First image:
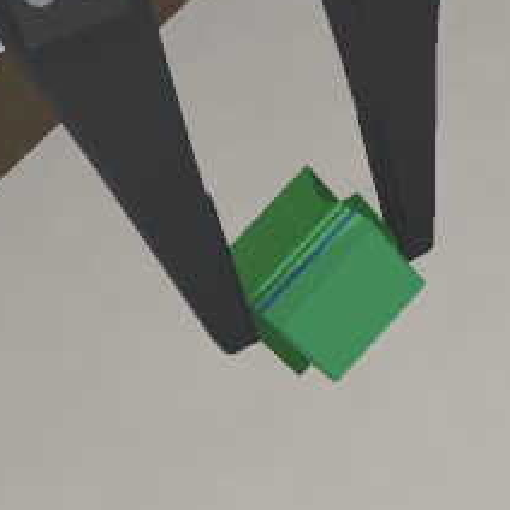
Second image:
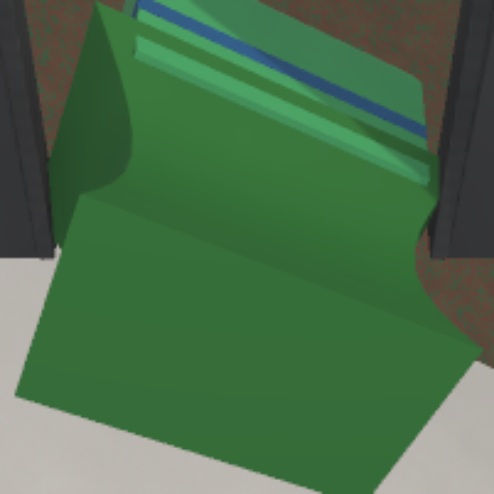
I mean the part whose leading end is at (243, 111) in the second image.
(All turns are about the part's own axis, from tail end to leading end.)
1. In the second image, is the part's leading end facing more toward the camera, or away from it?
Away

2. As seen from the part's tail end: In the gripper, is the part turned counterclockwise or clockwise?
Clockwise
